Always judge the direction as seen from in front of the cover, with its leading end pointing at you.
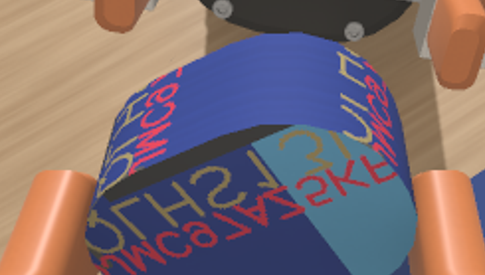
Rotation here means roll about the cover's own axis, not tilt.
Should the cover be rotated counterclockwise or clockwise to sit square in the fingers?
counterclockwise
